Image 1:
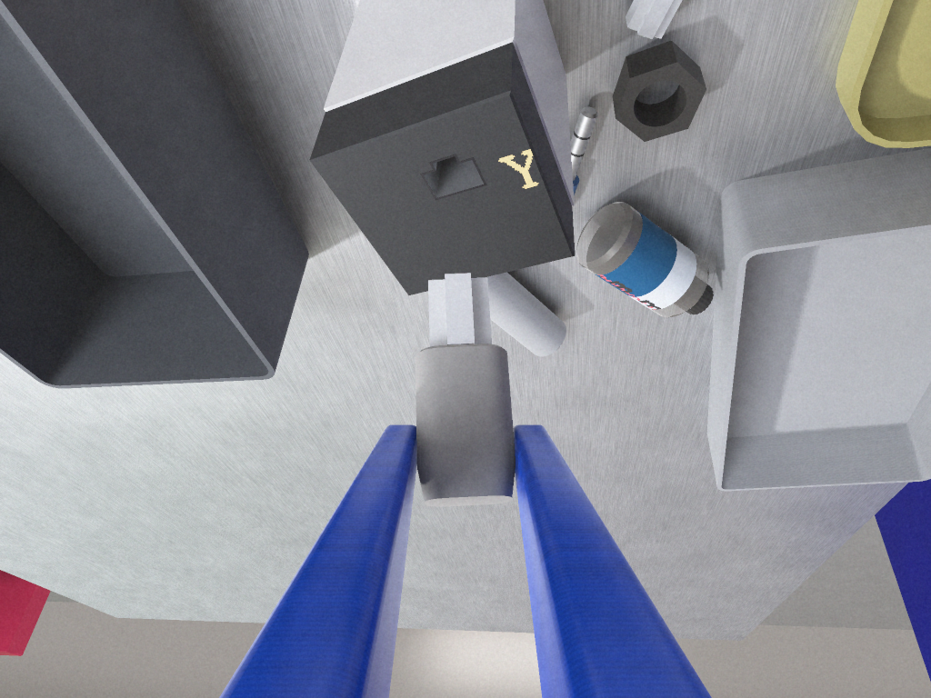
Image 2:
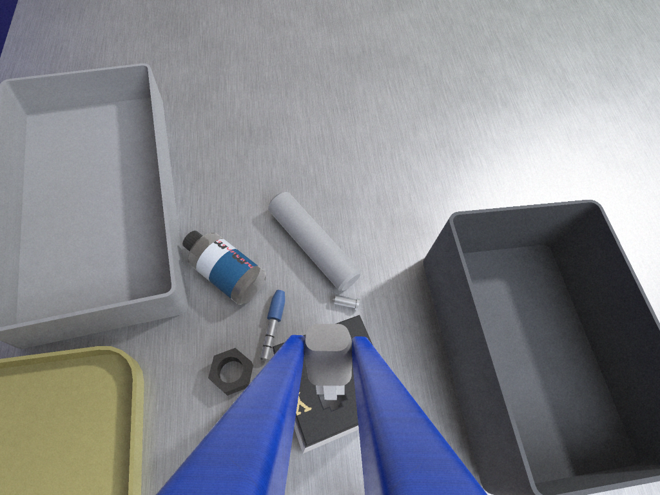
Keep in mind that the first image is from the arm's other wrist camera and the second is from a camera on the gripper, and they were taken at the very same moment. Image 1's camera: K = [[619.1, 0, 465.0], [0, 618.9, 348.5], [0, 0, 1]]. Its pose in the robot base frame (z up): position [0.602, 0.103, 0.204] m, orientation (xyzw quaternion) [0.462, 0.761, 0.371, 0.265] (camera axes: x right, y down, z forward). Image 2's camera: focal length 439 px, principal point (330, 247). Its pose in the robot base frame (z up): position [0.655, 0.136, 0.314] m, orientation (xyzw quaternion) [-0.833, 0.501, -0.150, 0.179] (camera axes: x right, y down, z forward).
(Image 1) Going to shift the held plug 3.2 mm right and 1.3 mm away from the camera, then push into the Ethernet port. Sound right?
Not yet. That move goes the wrong way. Tilt the held plug's back end 7° left and 14° toward the camera, pivoting on its tip. Twist it 23° counterclockwise, as seen from its back end. Move the held plug 3.2 mm left and 1.3 mm away from the camera. Then push it straight in.
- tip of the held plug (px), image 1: (457, 285)
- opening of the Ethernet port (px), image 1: (453, 179)
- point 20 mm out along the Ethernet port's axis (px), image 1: (446, 240)
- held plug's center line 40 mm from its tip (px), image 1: (467, 488)
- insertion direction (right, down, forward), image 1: [0.06, -0.81, 0.58]
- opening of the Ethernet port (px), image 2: (332, 396)
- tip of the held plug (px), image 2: (330, 387)
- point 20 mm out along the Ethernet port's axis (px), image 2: (336, 390)
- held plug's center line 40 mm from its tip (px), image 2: (327, 340)
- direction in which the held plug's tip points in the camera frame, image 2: [0.03, 0.66, 0.75]
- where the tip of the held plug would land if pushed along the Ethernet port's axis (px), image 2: (325, 398)
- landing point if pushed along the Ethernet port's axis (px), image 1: (467, 176)
